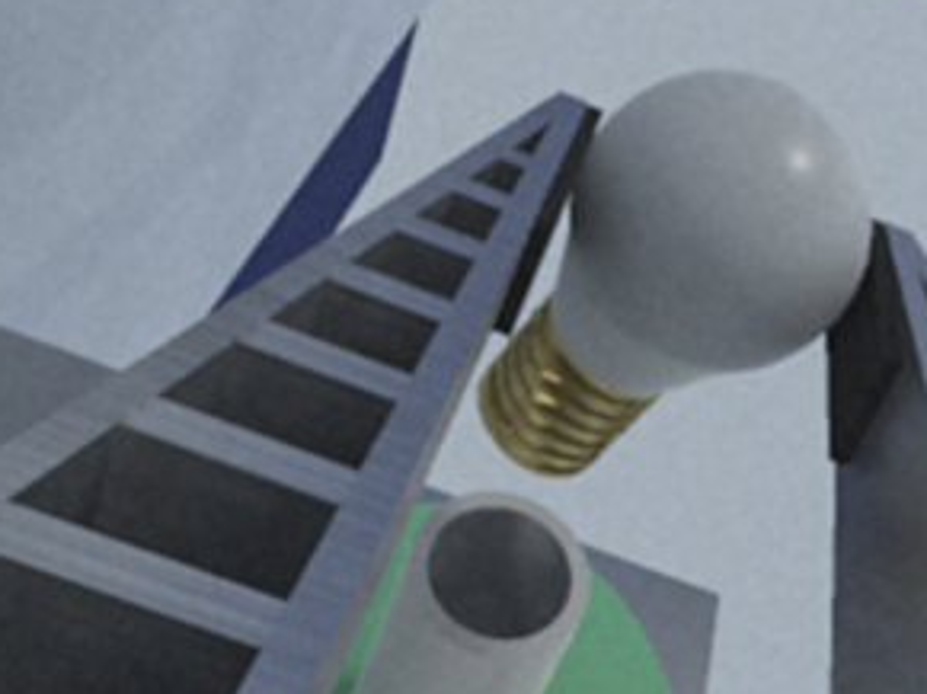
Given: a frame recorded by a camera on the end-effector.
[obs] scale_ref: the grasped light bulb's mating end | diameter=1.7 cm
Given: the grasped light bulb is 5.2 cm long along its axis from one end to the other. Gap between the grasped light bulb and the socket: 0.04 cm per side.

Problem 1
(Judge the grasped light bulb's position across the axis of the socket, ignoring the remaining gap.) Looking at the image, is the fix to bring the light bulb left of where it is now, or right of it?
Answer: The fix is to bring it right.

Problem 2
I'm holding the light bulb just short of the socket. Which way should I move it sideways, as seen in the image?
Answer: Right.

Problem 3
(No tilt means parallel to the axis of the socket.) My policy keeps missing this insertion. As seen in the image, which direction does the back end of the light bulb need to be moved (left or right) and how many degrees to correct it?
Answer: Left, 14 degrees

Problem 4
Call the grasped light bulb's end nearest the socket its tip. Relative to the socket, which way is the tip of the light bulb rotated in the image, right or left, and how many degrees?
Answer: Left, 14 degrees

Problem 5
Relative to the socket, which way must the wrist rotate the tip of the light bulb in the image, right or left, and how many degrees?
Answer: Right, 14 degrees

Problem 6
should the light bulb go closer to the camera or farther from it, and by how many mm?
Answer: closer to the camera, 5 mm

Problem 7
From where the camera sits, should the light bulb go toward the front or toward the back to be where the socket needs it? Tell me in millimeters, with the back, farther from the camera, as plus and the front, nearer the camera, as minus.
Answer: -5 mm

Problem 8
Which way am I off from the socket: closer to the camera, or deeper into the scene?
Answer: Deeper into the scene.
